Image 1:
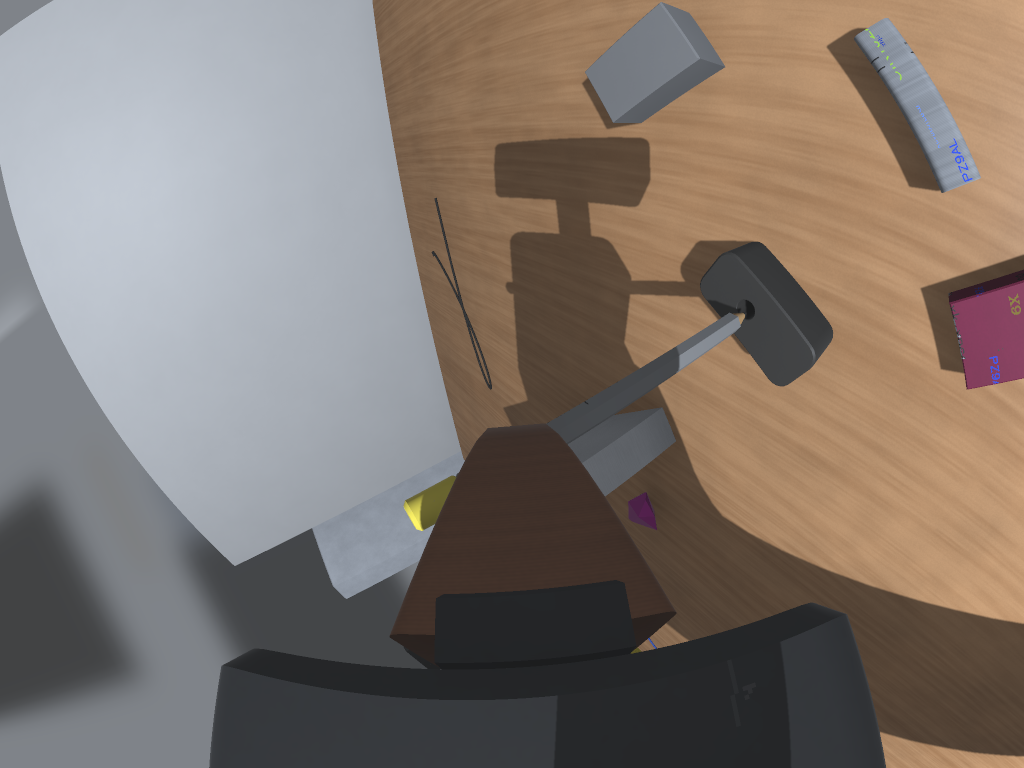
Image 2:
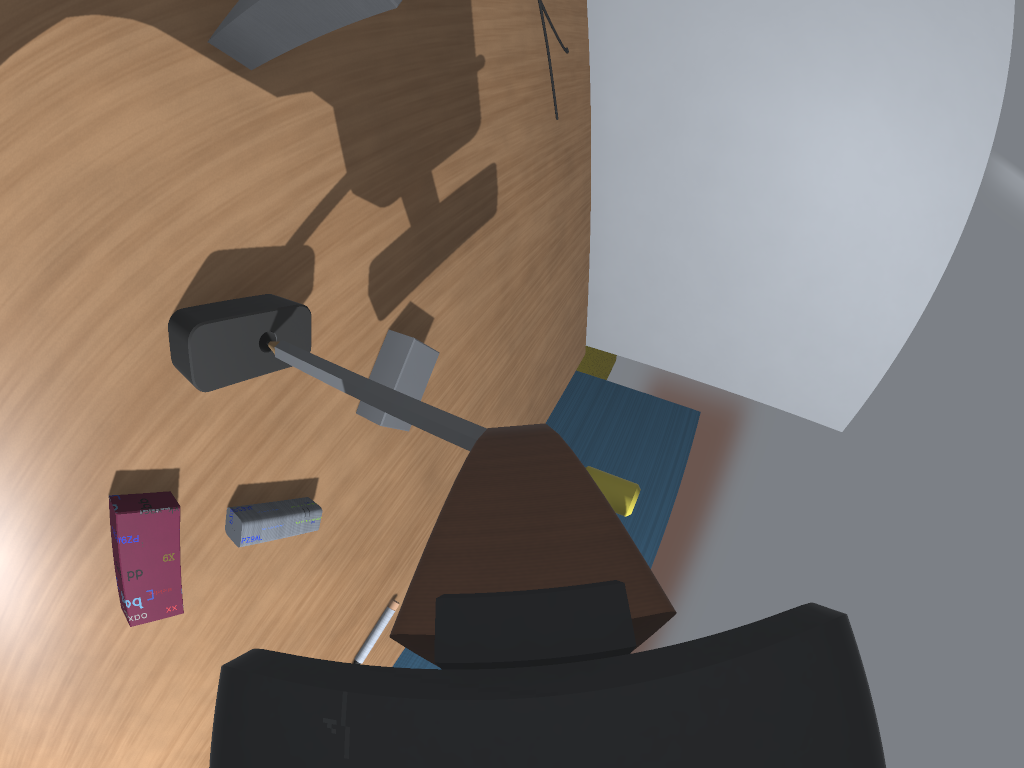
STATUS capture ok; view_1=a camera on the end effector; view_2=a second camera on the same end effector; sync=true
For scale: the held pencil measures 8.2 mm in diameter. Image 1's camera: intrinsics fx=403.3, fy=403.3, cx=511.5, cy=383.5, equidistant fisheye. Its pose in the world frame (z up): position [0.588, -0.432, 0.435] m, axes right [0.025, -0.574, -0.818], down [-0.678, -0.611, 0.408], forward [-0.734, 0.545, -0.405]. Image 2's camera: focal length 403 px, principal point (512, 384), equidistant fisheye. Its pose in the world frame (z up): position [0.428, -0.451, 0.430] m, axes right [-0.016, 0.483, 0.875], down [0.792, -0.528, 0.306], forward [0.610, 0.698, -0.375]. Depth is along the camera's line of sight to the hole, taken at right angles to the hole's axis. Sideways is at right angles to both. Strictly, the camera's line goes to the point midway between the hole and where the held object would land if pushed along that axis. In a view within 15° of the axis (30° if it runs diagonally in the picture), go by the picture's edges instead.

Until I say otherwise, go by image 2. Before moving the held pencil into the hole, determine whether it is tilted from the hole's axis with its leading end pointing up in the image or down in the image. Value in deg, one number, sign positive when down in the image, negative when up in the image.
0
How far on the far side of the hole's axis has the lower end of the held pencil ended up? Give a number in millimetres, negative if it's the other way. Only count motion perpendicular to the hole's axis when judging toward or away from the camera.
-1
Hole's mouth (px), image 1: (745, 309)
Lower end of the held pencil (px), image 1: (745, 313)
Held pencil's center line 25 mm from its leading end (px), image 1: (717, 332)
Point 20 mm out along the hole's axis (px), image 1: (723, 324)
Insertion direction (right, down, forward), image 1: [0.82, -0.41, 0.40]
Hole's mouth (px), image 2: (268, 341)
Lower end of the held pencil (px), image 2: (267, 342)
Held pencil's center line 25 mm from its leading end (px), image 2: (299, 358)
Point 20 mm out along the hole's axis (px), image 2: (293, 354)
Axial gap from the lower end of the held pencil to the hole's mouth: 1 mm
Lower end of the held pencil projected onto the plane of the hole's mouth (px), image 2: (265, 341)
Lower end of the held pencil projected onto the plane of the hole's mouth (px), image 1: (747, 312)
